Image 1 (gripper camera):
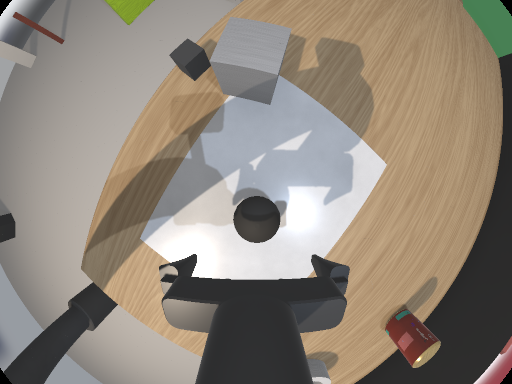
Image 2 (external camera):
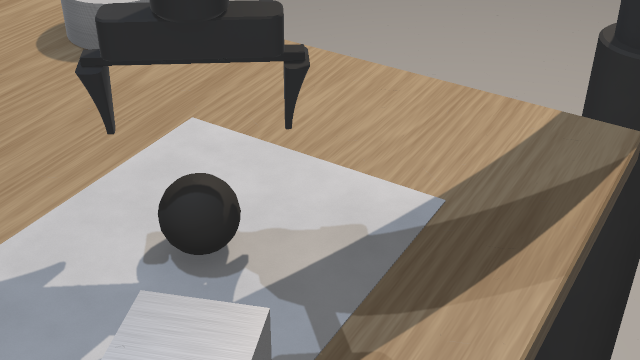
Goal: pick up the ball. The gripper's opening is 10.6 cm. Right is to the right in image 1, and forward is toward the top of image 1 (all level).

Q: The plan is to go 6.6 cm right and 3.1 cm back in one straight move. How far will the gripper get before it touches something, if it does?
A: All the way
